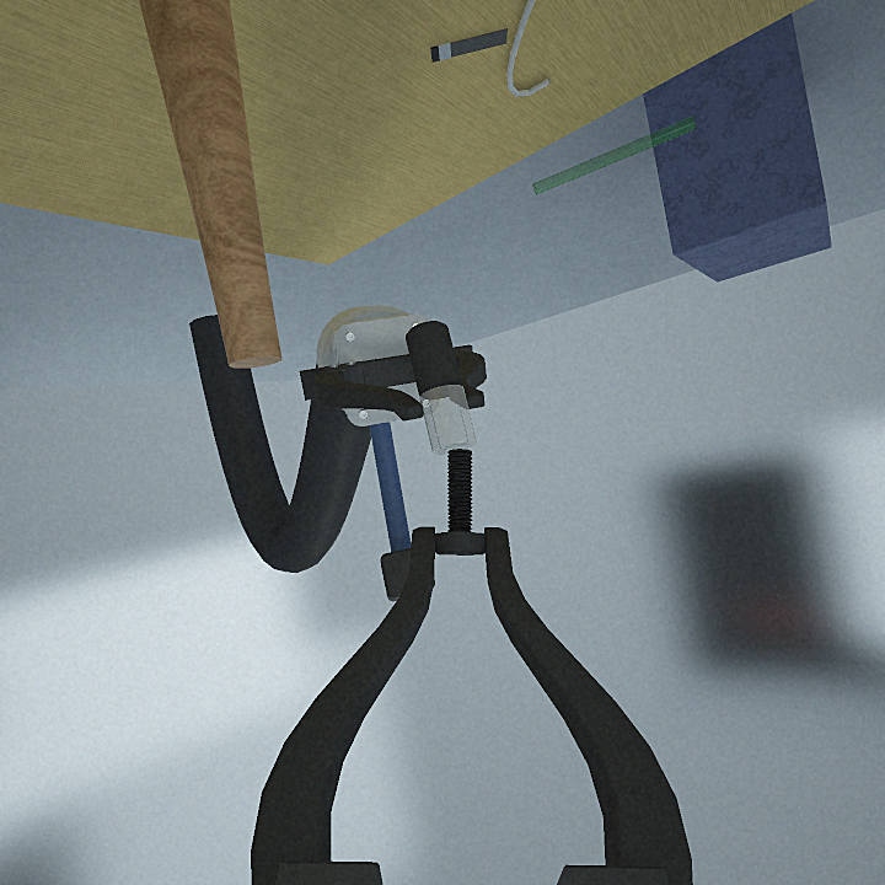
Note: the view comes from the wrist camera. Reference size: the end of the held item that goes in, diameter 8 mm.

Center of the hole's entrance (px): (455,448)
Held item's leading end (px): (460,451)
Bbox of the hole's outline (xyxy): [440, 443, 469, 452]
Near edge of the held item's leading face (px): (459,448)
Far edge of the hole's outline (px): (455,450)
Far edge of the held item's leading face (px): (460,454)
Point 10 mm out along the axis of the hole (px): (462,478)
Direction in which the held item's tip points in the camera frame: [0.01, -0.97, 0.23]
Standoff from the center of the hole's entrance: 1.9 mm
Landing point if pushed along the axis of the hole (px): (458,445)
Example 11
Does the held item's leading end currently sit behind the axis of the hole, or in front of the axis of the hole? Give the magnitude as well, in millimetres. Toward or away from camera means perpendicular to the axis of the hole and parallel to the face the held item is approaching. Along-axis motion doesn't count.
In front, 2.8 mm
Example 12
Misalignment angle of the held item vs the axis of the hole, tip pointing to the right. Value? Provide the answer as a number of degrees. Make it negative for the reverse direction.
14
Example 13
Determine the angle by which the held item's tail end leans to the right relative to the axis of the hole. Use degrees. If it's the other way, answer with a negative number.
-14
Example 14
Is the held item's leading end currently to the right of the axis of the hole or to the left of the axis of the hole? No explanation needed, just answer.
Right
